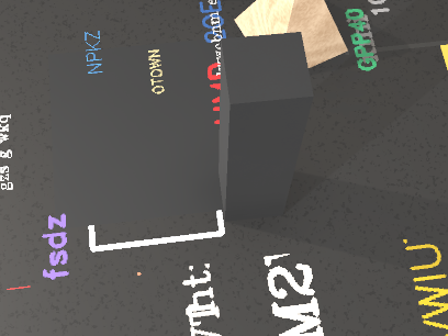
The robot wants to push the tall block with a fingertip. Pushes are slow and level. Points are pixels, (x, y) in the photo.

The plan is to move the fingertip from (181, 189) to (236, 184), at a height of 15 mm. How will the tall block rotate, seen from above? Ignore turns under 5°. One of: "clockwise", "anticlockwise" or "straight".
straight
